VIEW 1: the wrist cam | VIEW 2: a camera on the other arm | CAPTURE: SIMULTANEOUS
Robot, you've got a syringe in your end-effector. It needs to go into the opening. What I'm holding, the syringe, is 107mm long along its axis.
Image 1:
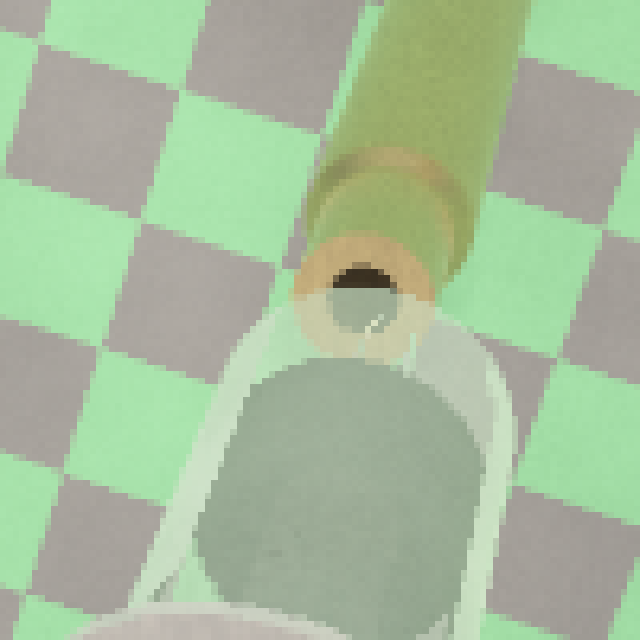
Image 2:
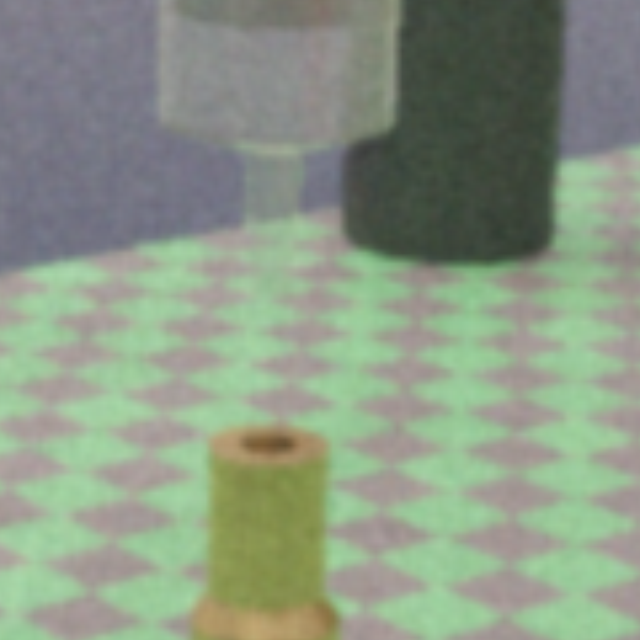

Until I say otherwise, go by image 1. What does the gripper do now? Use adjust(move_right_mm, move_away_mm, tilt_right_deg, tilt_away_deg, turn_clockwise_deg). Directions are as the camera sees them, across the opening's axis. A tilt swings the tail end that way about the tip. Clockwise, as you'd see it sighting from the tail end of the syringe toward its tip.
adjust(-3.0, 3.6, 0, 0, 0)
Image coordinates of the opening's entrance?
[363, 300]
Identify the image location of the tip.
[390, 340]
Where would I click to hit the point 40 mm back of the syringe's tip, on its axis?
[323, 564]
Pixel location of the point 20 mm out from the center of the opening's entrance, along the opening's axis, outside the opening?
[332, 395]
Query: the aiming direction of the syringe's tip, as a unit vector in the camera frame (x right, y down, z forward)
[0.08, -0.30, 0.95]
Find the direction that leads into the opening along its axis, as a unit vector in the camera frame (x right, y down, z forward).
[0.08, -0.30, 0.95]
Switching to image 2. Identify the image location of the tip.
[271, 287]
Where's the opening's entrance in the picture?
[269, 444]
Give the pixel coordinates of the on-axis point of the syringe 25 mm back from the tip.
[277, 38]
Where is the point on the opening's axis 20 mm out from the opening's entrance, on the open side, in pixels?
[273, 249]
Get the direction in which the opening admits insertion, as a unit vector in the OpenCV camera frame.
[0.00, 0.95, 0.31]
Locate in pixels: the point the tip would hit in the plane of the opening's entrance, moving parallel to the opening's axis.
[268, 428]
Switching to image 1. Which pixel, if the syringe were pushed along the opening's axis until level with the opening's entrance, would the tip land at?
[410, 273]
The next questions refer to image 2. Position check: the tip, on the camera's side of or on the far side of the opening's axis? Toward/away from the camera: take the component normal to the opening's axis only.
far side
